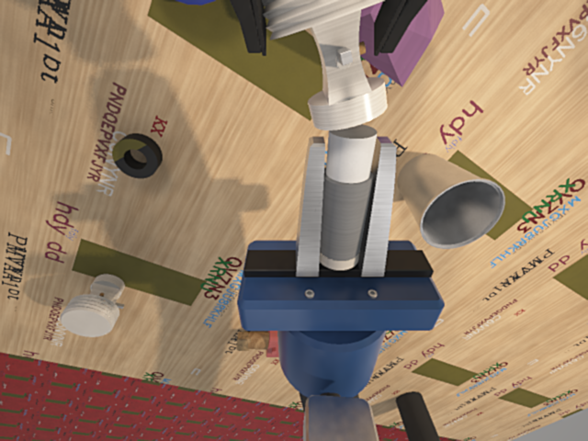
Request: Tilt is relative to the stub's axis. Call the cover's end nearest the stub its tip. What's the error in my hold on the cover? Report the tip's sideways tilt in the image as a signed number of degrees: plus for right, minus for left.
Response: 17°

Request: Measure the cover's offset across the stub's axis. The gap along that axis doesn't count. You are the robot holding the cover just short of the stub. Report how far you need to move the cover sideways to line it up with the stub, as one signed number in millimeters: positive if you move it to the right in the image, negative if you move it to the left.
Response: +2 mm

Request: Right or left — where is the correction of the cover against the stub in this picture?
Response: Right
